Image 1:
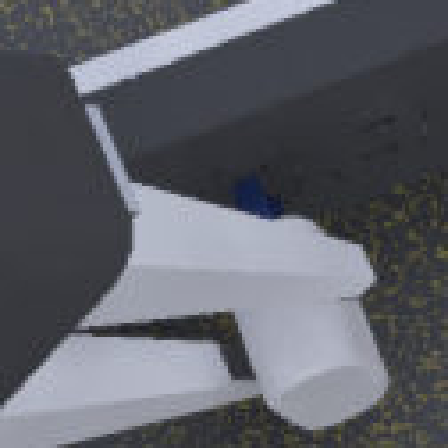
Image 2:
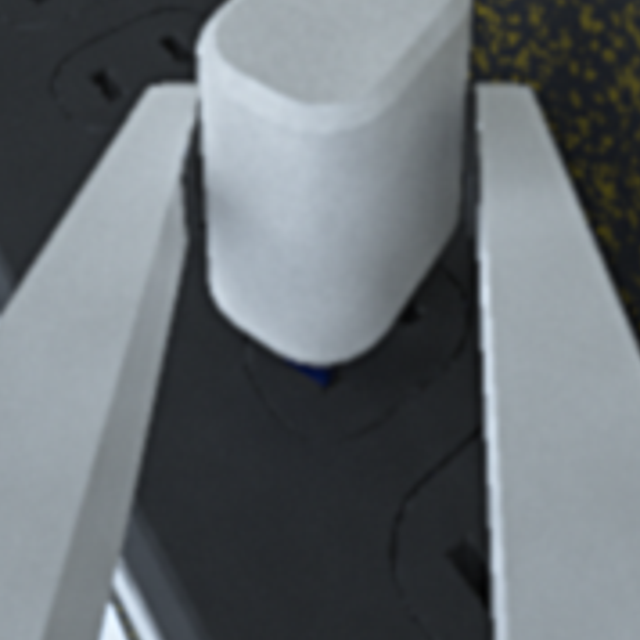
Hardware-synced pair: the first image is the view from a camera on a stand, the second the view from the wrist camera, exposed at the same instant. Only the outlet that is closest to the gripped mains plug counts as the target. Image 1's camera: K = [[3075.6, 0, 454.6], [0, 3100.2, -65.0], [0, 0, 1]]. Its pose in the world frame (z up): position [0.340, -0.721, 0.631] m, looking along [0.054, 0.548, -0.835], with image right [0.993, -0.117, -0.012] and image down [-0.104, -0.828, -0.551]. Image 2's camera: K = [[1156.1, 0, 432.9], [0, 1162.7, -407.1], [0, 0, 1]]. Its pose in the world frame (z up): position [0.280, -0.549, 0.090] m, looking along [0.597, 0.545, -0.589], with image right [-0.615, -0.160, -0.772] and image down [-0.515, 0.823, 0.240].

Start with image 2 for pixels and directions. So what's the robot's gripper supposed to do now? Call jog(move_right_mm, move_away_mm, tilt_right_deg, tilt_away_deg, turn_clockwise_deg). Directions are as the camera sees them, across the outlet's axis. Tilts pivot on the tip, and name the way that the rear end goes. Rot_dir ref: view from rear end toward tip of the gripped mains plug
jog(2.5, 1.3, -3, 2, 19)
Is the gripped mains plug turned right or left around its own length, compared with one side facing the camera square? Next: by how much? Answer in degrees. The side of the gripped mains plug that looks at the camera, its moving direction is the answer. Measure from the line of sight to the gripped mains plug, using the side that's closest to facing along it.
left, 35°
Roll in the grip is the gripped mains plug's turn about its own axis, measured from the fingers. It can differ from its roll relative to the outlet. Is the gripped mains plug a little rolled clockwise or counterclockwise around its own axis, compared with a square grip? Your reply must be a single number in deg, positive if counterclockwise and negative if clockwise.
-31
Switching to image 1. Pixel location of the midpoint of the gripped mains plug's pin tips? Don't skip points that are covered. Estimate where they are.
(254, 190)
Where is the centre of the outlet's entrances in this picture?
(250, 189)
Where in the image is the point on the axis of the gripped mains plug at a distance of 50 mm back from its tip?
(327, 389)
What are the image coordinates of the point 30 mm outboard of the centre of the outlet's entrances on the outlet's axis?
(301, 301)
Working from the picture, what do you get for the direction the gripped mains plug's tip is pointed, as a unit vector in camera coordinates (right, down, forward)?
[-0.34, -0.80, 0.50]
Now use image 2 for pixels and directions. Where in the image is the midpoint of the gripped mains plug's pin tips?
(338, 329)
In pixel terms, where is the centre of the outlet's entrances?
(358, 329)
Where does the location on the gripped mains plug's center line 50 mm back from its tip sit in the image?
(340, 17)
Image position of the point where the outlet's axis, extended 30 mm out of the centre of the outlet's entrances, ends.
(346, 148)
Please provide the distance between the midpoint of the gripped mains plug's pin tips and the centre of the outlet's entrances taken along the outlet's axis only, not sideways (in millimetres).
2.2 mm
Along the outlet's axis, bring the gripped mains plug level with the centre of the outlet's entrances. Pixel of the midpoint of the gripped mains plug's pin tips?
(339, 341)
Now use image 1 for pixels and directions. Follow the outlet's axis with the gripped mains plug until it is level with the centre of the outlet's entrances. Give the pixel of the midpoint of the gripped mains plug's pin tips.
(250, 182)
